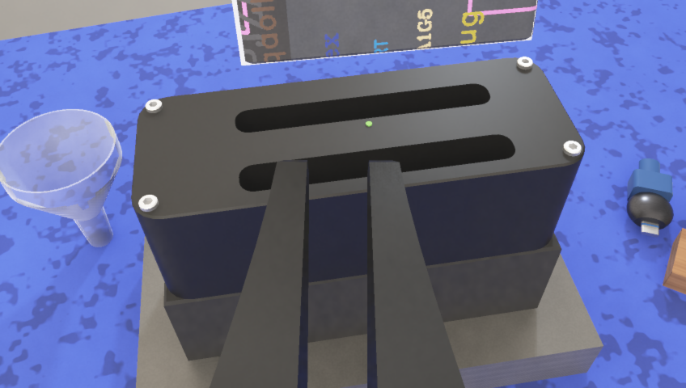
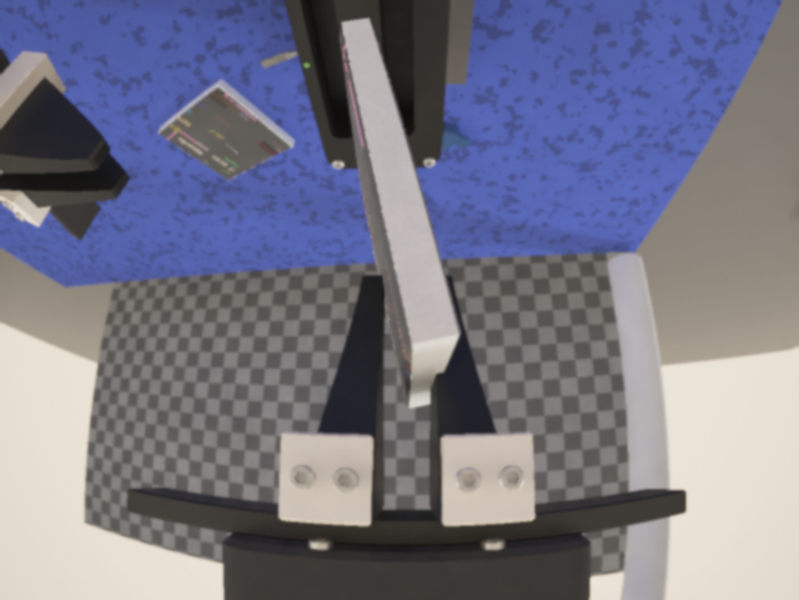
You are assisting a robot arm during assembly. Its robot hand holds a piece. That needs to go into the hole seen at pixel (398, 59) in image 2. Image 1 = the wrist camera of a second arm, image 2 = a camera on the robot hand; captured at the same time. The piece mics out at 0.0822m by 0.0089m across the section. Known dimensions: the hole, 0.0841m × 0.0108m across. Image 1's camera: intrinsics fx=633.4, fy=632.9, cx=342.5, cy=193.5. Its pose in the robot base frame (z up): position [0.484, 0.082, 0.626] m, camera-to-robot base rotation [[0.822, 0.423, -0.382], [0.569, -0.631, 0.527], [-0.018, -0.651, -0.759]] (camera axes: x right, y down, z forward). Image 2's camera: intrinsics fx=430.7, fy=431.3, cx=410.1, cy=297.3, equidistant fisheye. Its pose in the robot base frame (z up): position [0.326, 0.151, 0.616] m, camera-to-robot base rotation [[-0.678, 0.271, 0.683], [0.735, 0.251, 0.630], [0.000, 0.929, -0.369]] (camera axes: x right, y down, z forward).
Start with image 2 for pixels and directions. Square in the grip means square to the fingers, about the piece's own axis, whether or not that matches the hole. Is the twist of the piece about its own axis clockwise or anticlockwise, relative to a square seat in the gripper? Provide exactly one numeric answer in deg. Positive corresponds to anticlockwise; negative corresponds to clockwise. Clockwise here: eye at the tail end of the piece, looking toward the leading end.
0
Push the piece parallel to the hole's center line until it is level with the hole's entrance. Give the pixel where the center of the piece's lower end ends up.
[371, 70]
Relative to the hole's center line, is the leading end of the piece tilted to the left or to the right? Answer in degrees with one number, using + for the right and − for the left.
-12
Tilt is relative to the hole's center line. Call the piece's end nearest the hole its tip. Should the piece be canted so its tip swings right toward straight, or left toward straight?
Right
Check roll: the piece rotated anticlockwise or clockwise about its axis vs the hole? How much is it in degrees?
1° clockwise
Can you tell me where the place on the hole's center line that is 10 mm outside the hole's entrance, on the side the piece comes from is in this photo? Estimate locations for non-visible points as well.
[398, 76]
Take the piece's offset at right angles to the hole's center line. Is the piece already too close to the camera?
No
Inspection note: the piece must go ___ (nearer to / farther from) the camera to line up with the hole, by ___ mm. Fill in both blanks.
Nearer to, 5.9 mm
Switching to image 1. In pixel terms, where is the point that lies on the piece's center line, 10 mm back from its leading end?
[388, 12]
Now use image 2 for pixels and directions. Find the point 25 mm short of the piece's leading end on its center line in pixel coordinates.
[379, 188]
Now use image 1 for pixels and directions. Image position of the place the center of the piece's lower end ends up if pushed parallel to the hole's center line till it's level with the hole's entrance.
[385, 126]
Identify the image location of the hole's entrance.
[364, 107]
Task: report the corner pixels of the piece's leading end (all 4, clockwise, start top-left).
[245, 54], [522, 30], [531, 39], [245, 65]
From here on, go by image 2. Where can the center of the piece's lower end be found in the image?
[366, 128]
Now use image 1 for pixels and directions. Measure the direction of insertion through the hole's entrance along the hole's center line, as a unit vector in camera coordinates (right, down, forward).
[0.02, 0.65, 0.76]
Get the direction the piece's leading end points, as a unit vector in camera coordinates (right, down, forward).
[0.04, 0.80, 0.60]
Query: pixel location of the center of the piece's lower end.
[388, 47]
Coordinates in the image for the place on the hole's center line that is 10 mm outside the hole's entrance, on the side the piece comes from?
[364, 83]
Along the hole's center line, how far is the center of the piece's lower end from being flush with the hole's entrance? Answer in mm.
30.3 mm
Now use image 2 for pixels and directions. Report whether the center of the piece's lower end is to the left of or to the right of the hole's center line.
Left
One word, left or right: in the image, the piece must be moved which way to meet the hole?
right
